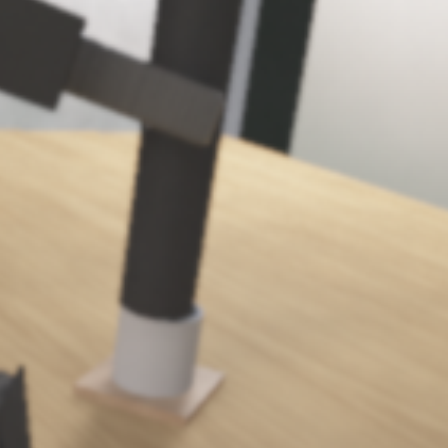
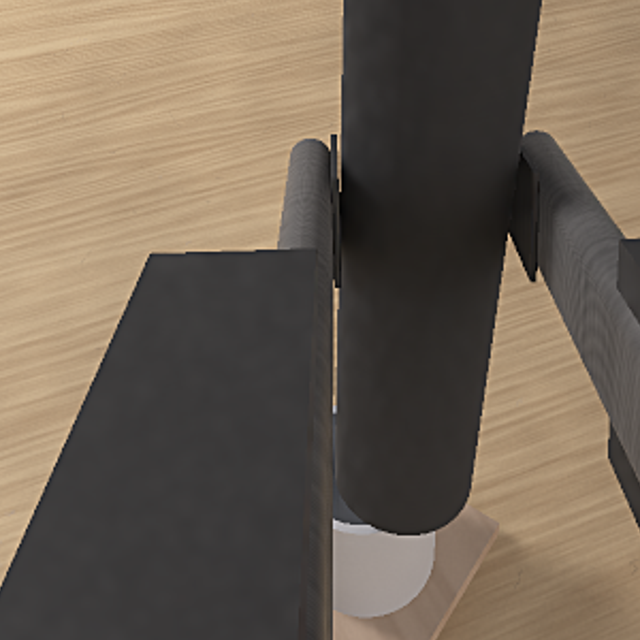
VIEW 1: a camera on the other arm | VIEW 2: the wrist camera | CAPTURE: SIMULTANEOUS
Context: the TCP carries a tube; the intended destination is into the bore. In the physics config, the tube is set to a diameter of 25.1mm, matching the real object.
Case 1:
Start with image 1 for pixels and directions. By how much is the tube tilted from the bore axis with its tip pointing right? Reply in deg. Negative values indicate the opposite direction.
-0.7
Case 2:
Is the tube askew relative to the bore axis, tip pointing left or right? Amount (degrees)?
0.7° left
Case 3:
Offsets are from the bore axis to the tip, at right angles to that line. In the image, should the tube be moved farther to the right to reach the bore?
Yes
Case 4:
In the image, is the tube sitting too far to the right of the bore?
No
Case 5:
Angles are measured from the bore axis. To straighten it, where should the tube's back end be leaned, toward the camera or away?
It should be leaned away from the camera.
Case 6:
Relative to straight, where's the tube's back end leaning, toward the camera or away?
It's leaning toward the camera.
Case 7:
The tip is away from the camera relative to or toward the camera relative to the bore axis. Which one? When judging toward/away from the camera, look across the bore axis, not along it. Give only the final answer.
Toward
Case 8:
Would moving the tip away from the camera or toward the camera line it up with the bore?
Away
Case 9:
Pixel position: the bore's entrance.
(162, 306)
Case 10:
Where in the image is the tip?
(156, 304)
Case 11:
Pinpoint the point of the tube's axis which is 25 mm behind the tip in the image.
(166, 231)
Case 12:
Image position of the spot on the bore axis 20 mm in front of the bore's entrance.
(169, 249)
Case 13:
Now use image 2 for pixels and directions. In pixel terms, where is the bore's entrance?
(361, 462)
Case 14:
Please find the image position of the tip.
(402, 470)
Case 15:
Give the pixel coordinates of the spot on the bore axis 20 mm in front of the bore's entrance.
(359, 391)
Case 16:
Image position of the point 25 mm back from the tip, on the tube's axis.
(410, 377)
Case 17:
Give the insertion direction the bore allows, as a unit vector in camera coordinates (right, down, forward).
[0.05, 0.86, 0.51]
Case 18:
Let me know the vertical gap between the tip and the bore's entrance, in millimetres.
3.6
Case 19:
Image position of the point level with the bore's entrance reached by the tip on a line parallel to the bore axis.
(402, 483)
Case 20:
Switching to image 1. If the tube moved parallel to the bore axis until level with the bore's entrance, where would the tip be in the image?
(154, 314)
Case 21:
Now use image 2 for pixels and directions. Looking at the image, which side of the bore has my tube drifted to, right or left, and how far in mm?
Right, 7.7 mm
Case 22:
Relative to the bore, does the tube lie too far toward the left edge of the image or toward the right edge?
It lies too far toward the right edge.
